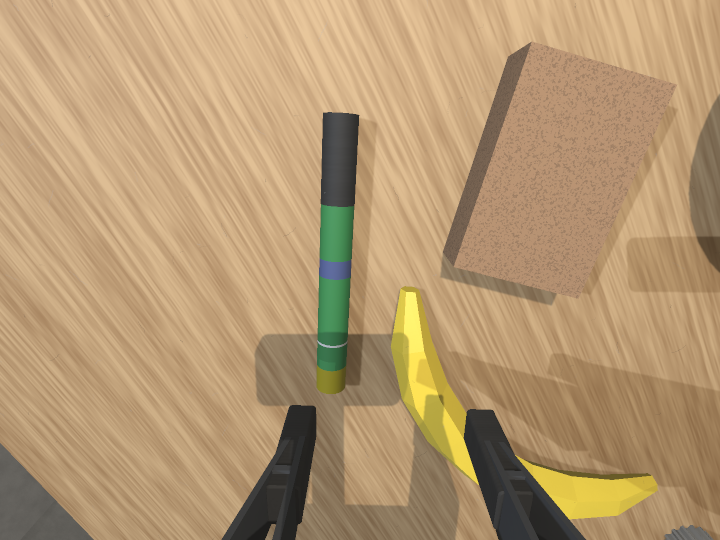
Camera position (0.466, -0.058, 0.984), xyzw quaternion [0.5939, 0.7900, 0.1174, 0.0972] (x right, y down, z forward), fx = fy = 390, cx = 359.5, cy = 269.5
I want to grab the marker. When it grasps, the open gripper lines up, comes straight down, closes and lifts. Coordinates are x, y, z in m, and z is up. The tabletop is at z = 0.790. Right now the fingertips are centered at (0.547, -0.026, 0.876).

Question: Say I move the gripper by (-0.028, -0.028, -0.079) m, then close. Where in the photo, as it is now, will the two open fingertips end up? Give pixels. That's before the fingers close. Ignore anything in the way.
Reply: (295, 255) and (393, 257)

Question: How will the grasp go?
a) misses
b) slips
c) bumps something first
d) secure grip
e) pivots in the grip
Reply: d
